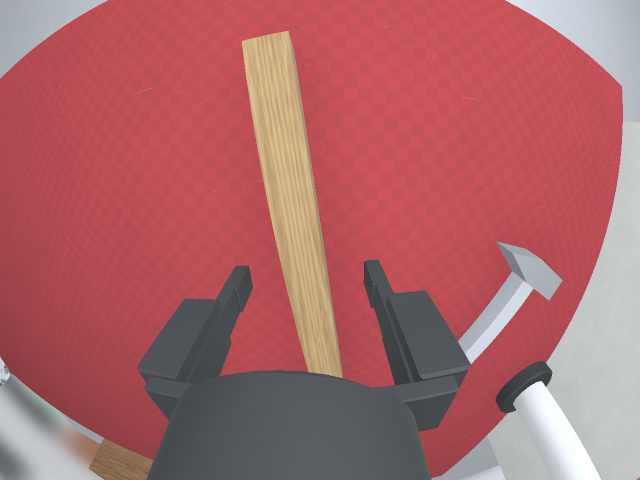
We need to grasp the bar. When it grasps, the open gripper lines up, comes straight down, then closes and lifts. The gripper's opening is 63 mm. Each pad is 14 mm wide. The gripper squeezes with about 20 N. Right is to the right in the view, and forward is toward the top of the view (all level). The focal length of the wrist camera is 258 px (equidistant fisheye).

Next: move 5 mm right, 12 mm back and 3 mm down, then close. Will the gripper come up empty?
No
